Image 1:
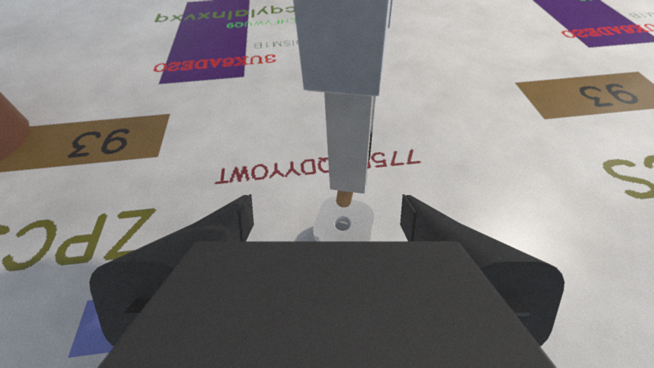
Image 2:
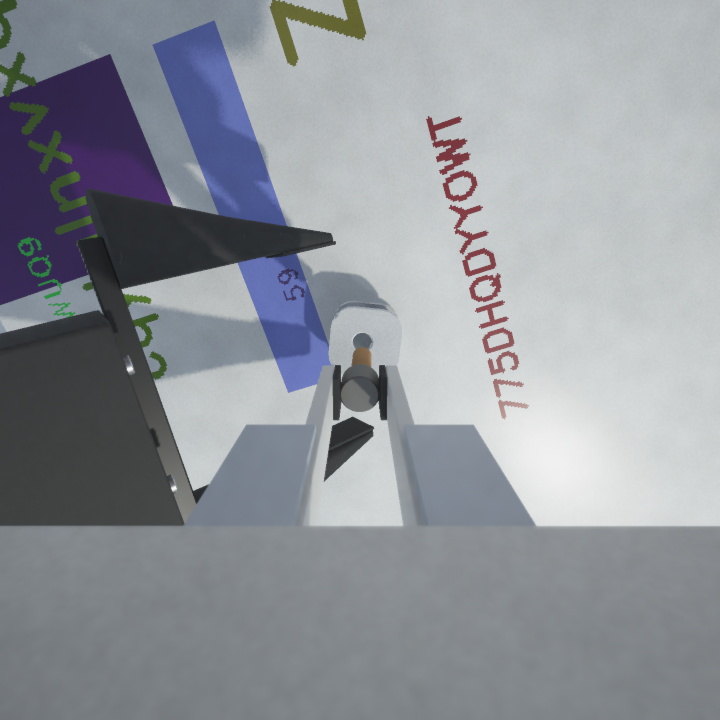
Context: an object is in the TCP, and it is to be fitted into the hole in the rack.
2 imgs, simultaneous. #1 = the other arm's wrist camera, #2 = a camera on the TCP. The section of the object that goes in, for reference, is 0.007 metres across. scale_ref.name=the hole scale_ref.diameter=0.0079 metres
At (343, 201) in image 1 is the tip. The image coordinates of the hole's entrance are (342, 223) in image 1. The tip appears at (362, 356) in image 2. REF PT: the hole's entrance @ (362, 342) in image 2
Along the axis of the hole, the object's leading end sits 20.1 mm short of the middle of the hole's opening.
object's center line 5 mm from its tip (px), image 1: (344, 195)
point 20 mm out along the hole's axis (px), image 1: (343, 201)
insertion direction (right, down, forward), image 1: [0.02, 0.61, 0.79]
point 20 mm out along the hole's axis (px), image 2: (362, 355)
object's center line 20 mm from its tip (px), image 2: (360, 378)
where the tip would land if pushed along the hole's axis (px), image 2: (362, 342)
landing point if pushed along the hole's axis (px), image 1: (342, 223)
